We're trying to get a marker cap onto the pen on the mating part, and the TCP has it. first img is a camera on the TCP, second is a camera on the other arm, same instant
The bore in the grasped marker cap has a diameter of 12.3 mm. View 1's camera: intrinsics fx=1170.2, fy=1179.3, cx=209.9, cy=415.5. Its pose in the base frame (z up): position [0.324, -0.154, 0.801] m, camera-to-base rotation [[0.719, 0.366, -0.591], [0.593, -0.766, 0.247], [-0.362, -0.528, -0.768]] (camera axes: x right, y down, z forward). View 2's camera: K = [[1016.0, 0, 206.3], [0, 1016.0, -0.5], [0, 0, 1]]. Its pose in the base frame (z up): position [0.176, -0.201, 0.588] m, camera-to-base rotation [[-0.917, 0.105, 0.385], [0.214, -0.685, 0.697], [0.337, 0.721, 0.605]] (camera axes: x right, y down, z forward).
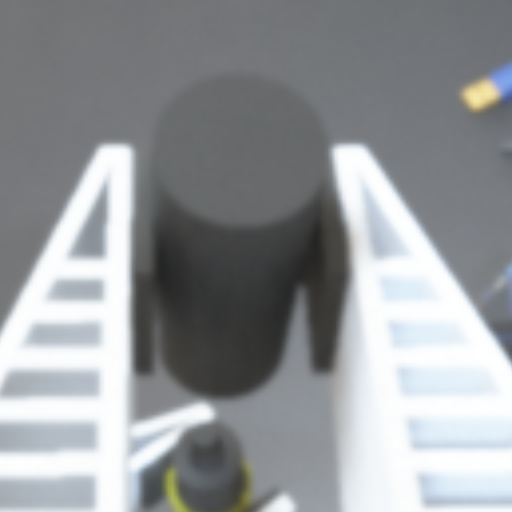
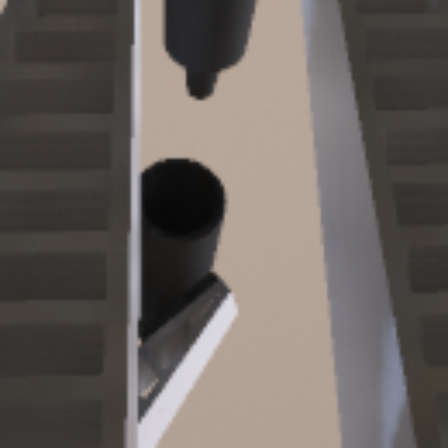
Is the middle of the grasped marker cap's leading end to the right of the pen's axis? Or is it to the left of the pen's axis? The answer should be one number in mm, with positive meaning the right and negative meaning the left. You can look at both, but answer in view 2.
-1.4
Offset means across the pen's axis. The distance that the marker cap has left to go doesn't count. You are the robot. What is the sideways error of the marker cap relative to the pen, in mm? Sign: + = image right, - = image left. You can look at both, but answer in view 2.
-1.4 mm
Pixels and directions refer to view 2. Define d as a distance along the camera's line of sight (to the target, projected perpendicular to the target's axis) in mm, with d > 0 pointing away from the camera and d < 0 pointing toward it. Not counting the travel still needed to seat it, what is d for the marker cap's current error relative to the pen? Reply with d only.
2.9
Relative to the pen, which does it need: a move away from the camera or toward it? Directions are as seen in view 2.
toward
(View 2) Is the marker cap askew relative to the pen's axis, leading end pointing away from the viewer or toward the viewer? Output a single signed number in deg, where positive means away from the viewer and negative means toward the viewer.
-4
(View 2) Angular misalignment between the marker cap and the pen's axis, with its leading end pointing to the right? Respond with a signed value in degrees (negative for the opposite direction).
2
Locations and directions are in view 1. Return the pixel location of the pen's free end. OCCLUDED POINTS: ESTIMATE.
(204, 433)
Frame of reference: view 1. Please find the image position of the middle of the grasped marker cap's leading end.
(221, 340)
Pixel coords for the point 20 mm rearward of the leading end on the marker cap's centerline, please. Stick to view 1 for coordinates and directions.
(230, 255)
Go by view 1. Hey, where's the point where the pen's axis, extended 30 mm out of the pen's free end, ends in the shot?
(194, 348)
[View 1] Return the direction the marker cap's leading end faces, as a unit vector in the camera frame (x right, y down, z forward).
[-0.03, 0.35, 0.94]
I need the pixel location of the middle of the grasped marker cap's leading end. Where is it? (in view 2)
(179, 197)
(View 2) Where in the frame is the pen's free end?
(200, 89)
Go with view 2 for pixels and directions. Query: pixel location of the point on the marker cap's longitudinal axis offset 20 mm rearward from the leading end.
(170, 257)
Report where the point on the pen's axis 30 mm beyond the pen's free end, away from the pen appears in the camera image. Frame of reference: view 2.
(186, 215)
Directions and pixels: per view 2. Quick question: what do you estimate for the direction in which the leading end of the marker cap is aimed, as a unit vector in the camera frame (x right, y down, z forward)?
[0.10, -0.65, -0.75]
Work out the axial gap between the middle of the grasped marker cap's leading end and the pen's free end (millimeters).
29.9 mm
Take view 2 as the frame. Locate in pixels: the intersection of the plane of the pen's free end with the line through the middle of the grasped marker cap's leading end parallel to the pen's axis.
(191, 71)
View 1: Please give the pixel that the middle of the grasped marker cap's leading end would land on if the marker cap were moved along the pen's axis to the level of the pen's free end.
(226, 426)
